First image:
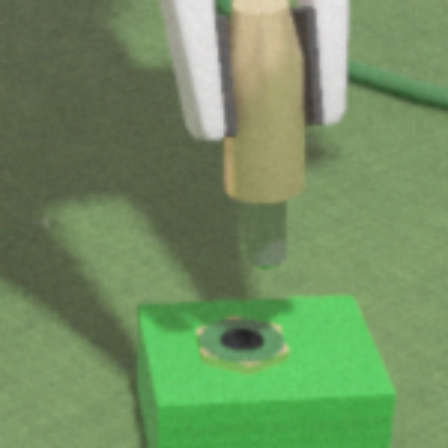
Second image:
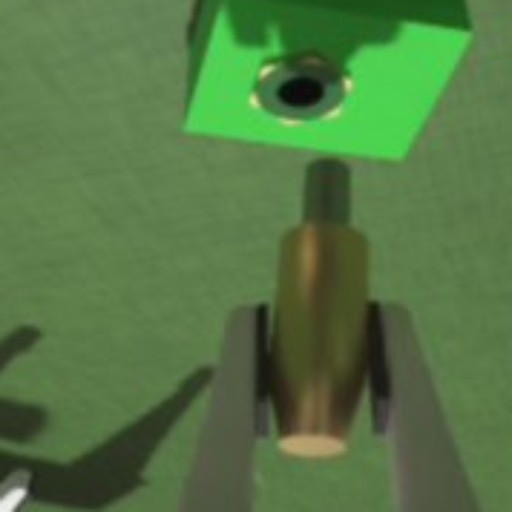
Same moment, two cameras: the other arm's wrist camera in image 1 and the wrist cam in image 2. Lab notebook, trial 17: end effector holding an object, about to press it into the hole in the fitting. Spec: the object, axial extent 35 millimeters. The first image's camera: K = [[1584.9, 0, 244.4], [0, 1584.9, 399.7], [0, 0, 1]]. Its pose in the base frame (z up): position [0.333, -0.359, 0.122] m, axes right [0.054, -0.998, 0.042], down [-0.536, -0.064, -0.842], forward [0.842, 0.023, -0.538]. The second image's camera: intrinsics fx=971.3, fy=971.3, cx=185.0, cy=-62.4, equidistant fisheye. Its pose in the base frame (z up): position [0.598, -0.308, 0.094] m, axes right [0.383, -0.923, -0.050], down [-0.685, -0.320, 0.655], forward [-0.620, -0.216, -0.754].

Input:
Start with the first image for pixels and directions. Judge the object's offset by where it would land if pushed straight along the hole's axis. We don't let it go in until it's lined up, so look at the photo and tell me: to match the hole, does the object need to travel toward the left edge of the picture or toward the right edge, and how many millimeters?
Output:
Toward the left edge, 2.7 mm

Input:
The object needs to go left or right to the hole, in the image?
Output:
Left

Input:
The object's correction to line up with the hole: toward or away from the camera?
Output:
Toward

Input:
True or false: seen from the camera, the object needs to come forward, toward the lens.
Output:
True

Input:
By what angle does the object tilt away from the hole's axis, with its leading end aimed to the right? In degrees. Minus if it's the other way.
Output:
4

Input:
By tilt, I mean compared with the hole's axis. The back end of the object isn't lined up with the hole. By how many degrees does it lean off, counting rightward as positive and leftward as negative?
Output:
-4°
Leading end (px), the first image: (266, 261)
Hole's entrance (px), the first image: (242, 340)
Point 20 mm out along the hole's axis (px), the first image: (248, 204)
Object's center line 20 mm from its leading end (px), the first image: (262, 119)
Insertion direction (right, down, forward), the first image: [-0.04, 0.84, 0.54]
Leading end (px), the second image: (328, 166)
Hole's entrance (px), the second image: (300, 92)
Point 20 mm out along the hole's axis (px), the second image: (305, 227)
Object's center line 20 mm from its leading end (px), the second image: (320, 317)
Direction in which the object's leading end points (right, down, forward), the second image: [0.13, -0.65, 0.75]
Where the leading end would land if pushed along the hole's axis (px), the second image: (324, 92)
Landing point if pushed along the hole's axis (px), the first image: (262, 336)

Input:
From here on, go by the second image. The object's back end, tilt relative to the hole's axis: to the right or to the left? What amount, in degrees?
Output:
Left, 4 deg

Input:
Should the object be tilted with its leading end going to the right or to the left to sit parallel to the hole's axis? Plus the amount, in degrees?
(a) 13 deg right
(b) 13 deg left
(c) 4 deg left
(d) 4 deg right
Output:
c
